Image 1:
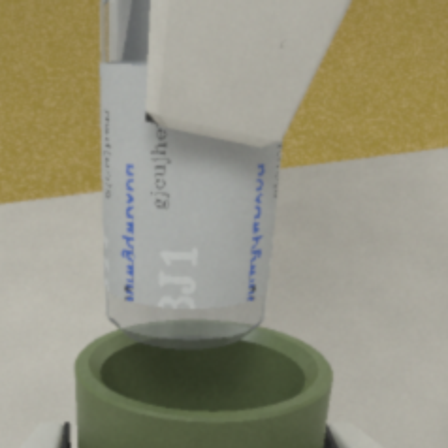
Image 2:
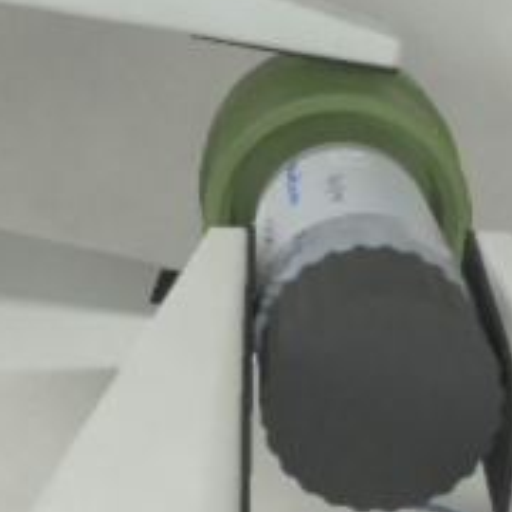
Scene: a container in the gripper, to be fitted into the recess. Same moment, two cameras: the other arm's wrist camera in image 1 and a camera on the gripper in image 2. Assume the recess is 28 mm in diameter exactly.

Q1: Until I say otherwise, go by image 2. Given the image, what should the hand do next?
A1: Move the container 3 mm away from the camera. Then push it straight in.
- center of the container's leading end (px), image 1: (184, 325)
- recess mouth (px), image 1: (202, 361)
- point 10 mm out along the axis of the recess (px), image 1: (205, 289)
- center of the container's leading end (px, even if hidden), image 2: (339, 221)
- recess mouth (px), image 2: (337, 229)
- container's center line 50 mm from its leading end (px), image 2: (381, 405)
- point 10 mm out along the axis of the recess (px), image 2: (342, 254)
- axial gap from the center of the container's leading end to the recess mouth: 5 mm
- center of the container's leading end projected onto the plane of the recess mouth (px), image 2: (336, 209)
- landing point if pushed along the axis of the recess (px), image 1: (182, 362)
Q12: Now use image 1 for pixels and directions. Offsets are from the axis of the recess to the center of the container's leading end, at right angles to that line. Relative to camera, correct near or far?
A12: Far
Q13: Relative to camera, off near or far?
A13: Near
